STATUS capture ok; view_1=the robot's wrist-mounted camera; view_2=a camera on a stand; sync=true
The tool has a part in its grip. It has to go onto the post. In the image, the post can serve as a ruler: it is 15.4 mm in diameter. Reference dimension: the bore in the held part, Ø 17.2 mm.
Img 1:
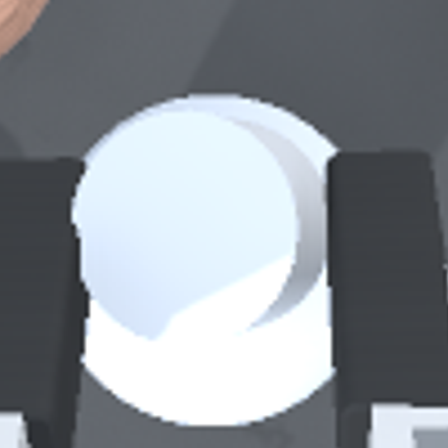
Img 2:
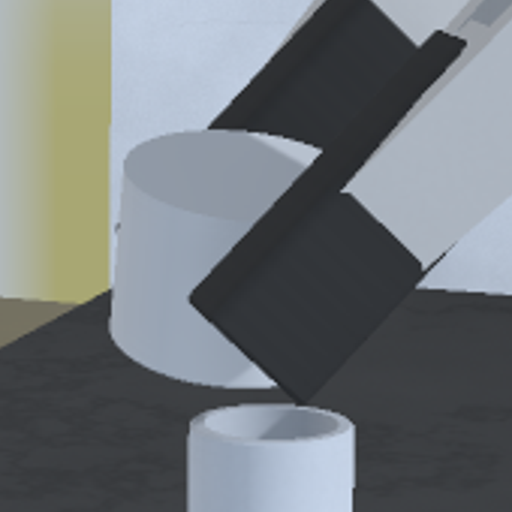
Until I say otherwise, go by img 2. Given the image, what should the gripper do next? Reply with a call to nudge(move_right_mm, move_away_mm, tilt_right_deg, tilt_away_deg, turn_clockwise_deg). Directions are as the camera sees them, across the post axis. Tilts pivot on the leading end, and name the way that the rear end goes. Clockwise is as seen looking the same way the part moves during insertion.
nudge(4.4, -2.7, -5, 13, 0)
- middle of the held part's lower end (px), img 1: (229,225)
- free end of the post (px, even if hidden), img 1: (199,261)
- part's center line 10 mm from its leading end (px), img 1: (202,227)
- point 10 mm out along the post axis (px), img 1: (193,262)
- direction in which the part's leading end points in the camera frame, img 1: [0.22, 0.02, 0.97]
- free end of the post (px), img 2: (271,423)
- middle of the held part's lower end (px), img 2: (225,338)
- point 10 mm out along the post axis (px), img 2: (273,318)
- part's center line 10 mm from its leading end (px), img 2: (235,240)
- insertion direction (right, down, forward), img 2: [-0.03, 0.97, 0.24]
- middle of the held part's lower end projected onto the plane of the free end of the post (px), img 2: (224,415)
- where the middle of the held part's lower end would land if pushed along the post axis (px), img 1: (232,226)
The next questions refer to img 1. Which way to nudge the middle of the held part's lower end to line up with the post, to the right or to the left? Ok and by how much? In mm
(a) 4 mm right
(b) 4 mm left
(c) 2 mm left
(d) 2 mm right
b
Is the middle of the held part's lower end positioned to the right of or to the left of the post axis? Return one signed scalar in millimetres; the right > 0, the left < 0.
4
